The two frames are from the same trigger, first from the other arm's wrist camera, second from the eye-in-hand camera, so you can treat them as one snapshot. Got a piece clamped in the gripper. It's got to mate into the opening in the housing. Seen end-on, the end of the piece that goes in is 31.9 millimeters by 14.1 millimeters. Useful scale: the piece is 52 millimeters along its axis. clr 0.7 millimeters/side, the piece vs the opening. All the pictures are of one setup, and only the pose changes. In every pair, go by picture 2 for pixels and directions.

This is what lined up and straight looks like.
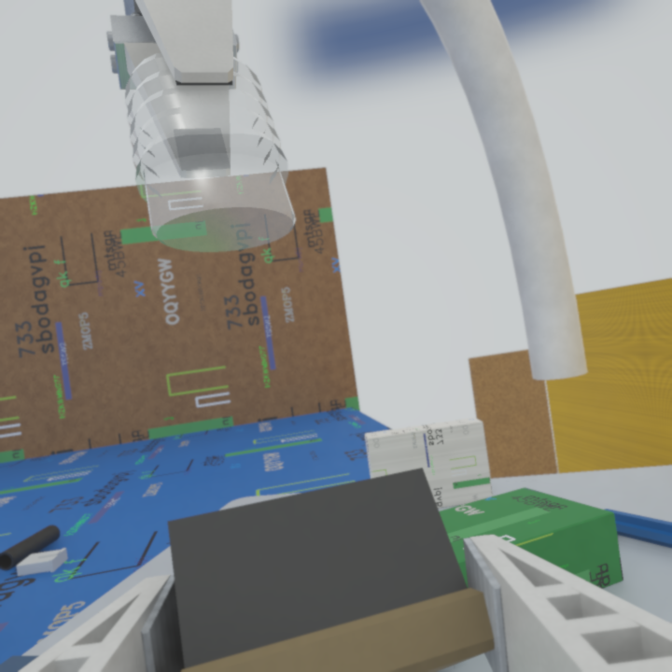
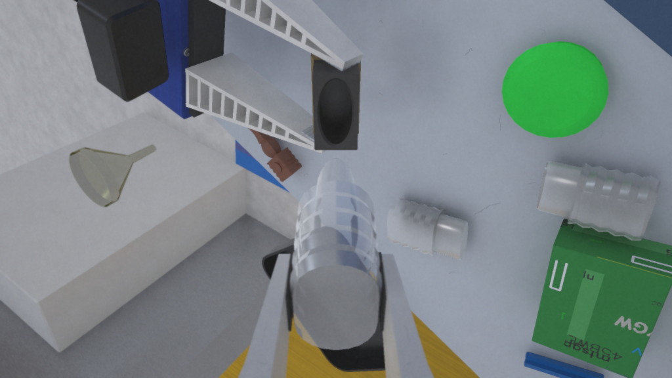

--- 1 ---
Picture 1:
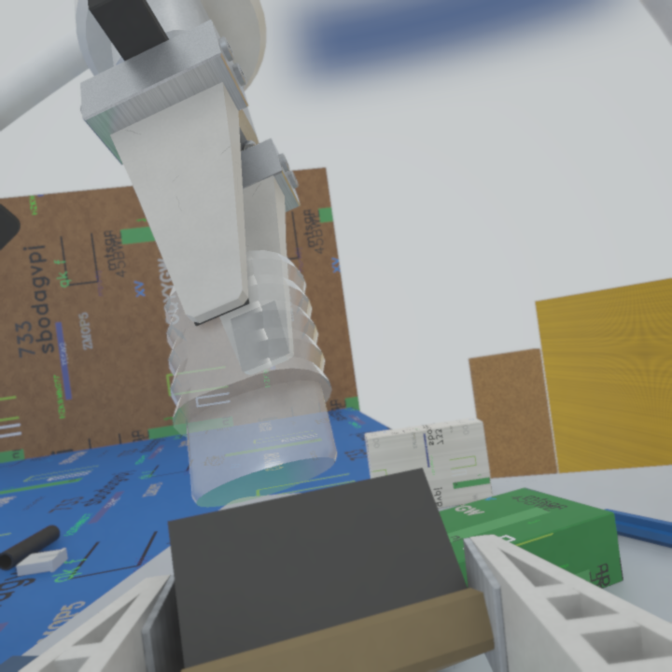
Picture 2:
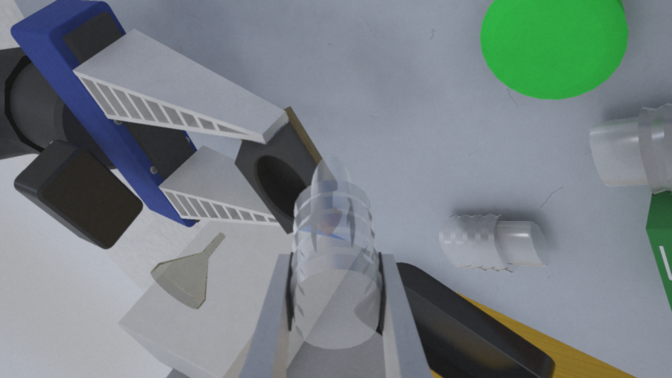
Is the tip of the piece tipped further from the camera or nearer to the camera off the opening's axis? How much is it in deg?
nearer, 2°
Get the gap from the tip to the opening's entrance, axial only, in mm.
14 mm
